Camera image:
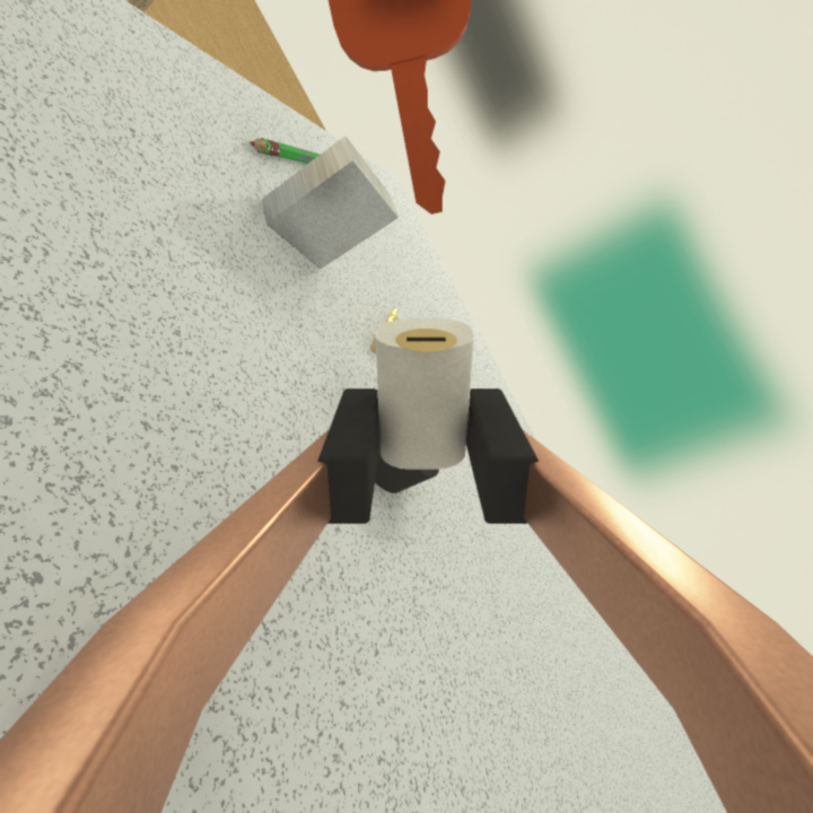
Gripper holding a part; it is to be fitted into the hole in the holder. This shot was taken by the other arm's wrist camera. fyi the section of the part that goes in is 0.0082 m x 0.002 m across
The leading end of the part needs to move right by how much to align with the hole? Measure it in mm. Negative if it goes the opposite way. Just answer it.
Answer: -1.7

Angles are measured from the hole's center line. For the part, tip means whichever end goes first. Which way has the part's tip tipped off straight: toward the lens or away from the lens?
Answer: Toward the lens, by 10.9°.

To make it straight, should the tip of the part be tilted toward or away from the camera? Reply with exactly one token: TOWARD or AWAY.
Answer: AWAY

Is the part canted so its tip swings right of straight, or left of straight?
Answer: Right

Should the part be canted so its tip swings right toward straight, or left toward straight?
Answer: Left

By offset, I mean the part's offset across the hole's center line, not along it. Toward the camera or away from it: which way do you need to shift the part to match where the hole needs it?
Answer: Toward

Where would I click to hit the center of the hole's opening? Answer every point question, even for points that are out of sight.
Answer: (426, 339)

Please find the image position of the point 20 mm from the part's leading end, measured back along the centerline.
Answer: (418, 110)

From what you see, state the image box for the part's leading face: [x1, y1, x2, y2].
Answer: [431, 211, 442, 214]

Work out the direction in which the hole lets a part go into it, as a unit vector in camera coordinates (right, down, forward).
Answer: [0.00, 0.87, 0.49]

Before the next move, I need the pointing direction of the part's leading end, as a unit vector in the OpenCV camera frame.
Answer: [0.20, 0.93, 0.30]

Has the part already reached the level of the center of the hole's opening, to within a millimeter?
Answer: No

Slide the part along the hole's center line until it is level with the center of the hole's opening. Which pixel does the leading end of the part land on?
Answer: (433, 326)
